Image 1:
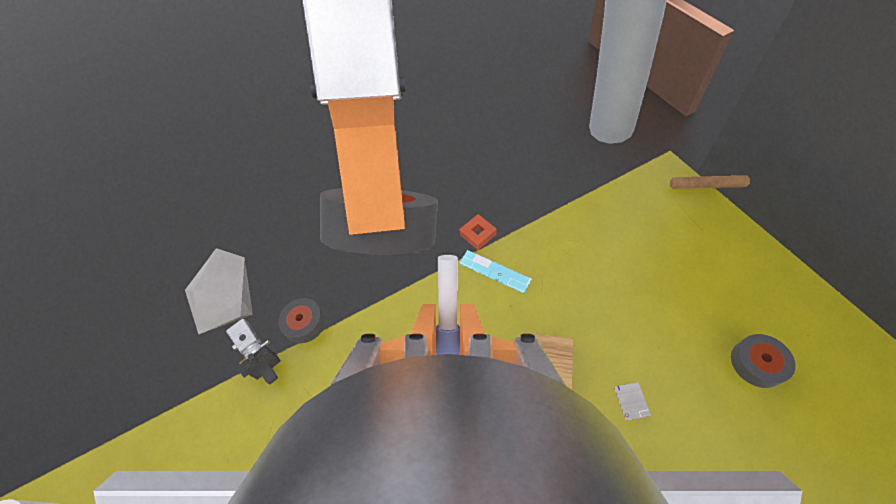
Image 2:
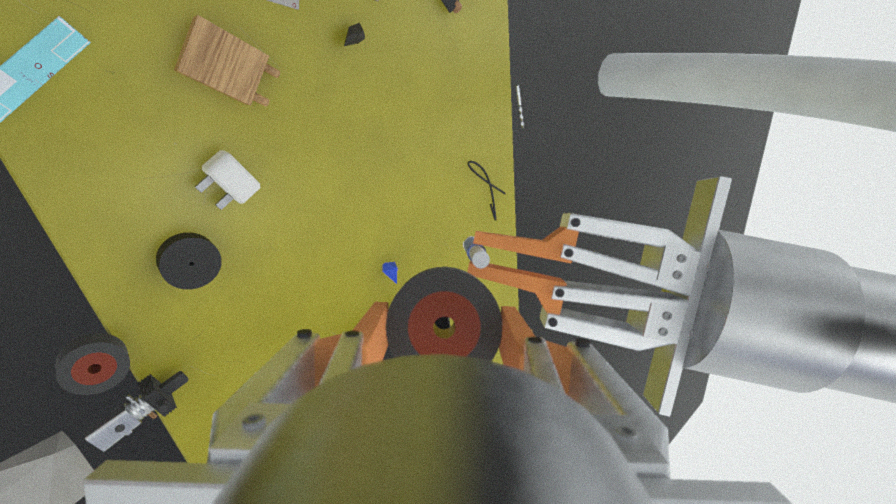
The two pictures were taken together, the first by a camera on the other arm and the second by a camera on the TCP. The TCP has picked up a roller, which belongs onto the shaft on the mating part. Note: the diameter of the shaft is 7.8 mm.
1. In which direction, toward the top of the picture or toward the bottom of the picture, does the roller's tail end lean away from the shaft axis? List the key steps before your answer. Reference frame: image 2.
Leading end at (443, 319)
10 mm back along its center line: (444, 323)
If it were straight, that would be at (443, 325)
The difference has a component of 1.9 px toward the top of the picture
At about 2.29 px/mm, that's 1.9 / 2.29 = 0.8 mm
Its tail end leans asin(0.8 / 10) = 5° that way, so its leading end points toward the bottom of the picture
=> up
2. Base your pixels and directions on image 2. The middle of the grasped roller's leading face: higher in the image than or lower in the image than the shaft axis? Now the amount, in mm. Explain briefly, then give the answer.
Leading end at (443, 319), shaft at (480, 259)
Gap along the axis ≈ 4.4 mm
Pushed straight on, it lands at (443, 316)
Its miss has a component of 57.1 px toward the bottom of the picture
Scale that way ≈ 2.16 px/mm
Offset = 57.1 / 2.16 = 26.4 mm
=> lower, 26.4 mm
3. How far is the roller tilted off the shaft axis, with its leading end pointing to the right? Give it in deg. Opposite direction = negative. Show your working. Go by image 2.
Leading end at (443, 319)
10 mm back along its center line: (444, 323)
If it were straight, that would be at (443, 325)
The difference has a component of 0.5 px to the right
At about 2.35 px/mm, that's 0.5 / 2.35 = 0.2 mm
Its tail end leans asin(0.2 / 10) = 1° that way, so its leading end points to the left
=> -1
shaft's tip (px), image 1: (447, 257)
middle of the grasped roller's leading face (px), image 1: (378, 240)
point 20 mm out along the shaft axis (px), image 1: (447, 208)
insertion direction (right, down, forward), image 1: [0.00, 0.96, 0.27]
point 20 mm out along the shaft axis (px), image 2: (484, 265)
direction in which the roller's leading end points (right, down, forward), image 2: [-0.02, -0.02, 1.00]
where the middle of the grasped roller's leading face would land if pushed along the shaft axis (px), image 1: (379, 250)
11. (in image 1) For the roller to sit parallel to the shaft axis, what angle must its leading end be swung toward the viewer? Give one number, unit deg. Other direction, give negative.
1
